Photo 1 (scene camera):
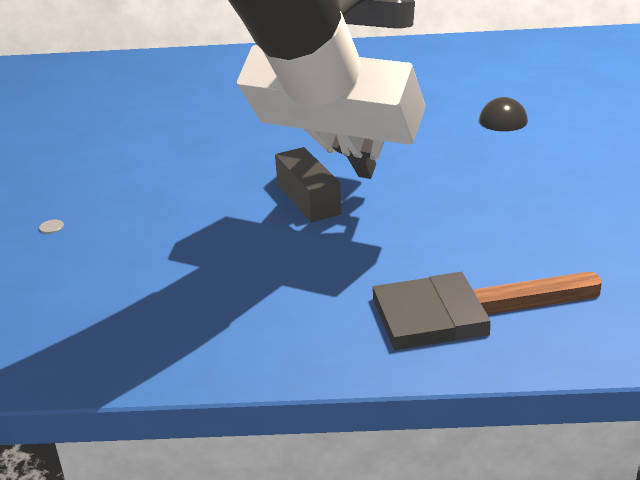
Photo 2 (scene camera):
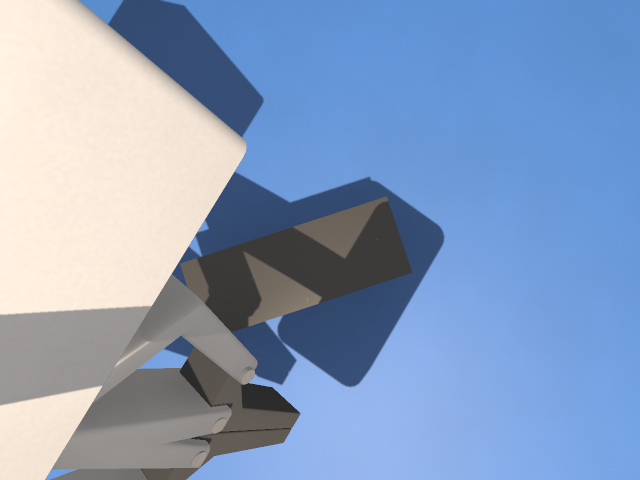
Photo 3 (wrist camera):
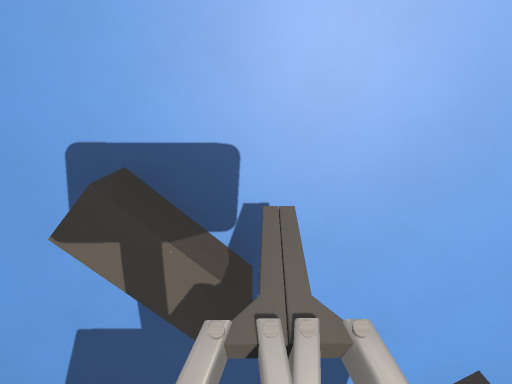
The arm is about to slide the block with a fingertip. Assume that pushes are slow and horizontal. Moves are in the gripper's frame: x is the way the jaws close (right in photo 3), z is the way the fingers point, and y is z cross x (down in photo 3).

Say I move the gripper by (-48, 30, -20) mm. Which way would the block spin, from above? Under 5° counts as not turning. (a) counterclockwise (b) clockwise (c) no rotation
b
